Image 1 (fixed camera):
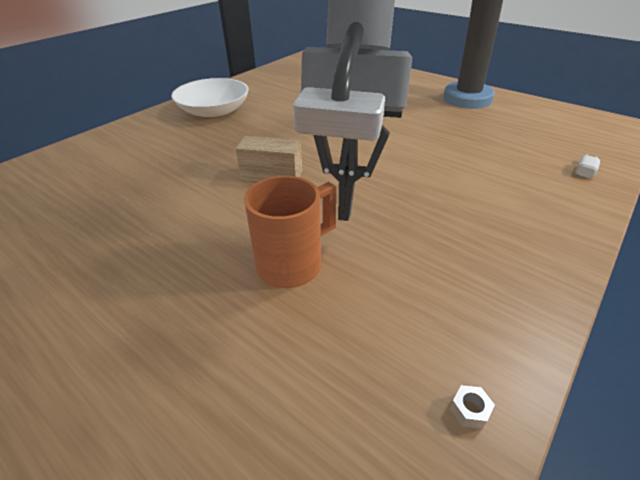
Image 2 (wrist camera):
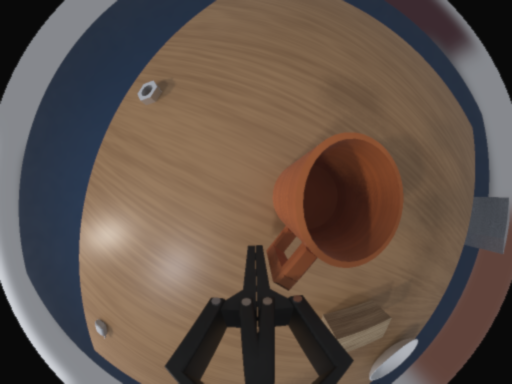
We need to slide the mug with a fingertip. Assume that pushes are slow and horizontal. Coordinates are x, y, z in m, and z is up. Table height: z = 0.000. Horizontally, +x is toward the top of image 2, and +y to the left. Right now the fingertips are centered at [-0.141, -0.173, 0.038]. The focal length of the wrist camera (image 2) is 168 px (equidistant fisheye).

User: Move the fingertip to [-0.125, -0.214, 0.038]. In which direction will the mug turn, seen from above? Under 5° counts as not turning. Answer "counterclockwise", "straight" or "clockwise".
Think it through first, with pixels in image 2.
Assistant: The push goes from [255, 256] to [307, 235].
In image 2, it goes mostly right.
The center of mass is at [318, 204].
The push's line passes below the center of mass.
Pushing right, below the center of mass, turns it counterclockwise.
Answer: counterclockwise

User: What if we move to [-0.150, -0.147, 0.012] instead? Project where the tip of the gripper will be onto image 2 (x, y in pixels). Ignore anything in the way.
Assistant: [227, 254]

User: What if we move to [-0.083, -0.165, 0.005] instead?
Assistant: [246, 182]

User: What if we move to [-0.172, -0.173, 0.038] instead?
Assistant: [255, 290]

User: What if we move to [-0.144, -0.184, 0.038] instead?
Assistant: [269, 259]

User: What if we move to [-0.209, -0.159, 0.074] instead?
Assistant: [237, 349]

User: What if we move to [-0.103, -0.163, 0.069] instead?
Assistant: [238, 212]
